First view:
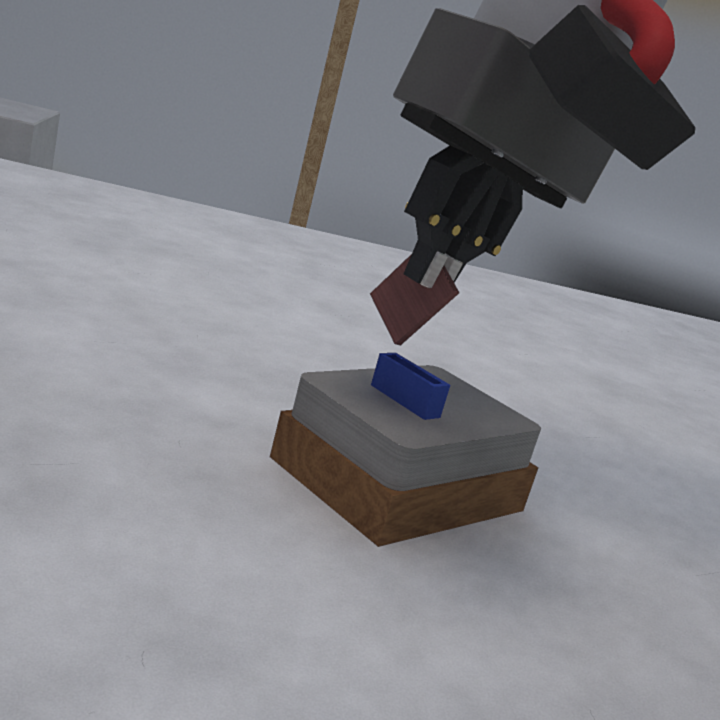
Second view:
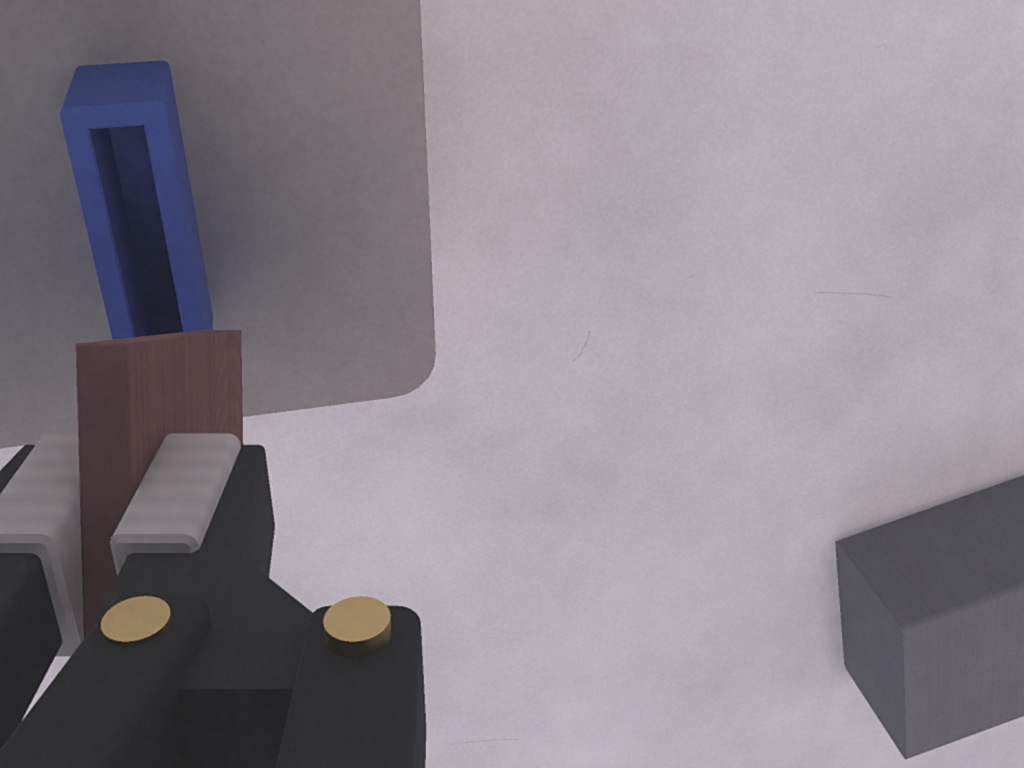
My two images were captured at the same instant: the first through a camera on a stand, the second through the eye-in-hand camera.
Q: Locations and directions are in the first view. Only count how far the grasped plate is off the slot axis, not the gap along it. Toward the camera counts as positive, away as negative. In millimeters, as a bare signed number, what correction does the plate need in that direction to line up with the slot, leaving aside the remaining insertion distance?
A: 8

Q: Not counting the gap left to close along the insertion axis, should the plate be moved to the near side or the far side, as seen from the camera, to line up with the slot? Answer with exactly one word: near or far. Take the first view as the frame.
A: near

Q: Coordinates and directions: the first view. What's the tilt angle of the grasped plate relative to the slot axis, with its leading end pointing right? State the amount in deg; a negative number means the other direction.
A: -29.3

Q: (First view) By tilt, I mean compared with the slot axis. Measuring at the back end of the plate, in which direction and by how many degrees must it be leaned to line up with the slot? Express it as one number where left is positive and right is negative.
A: +29.3°

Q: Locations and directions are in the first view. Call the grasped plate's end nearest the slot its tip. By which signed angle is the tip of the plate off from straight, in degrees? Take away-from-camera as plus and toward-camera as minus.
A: +11.3°

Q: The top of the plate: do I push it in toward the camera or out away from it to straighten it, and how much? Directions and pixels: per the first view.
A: Out away from the camera, 11.3 degrees

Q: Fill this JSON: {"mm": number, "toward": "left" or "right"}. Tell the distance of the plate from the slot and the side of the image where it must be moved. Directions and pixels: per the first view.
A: {"mm": 19, "toward": "right"}

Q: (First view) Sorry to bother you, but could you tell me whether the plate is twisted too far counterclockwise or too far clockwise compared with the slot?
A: Clockwise
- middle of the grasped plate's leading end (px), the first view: [384, 319]
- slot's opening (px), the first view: [414, 368]
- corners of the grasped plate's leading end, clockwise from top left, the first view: [369, 293], [375, 295], [400, 346], [394, 344]
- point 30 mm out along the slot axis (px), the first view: [432, 306]
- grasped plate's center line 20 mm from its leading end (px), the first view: [414, 291]
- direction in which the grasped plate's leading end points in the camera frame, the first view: [-0.66, 0.60, 0.45]
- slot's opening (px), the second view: [142, 255]
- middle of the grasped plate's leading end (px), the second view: [225, 457]
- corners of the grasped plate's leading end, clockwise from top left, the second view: [205, 329], [241, 329], [246, 582], [210, 582]
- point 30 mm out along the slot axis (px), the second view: [126, 389]
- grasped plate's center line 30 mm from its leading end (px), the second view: [137, 507]
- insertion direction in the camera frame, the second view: [-0.23, -0.52, 0.82]
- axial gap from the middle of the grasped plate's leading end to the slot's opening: 16 mm
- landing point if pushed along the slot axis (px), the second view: [224, 384]
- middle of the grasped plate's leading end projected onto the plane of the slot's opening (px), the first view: [375, 352]

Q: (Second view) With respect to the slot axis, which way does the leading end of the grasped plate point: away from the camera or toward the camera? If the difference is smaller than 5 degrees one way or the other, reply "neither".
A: away

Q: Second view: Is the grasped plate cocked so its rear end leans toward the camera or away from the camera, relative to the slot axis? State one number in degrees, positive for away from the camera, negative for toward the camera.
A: -26.7
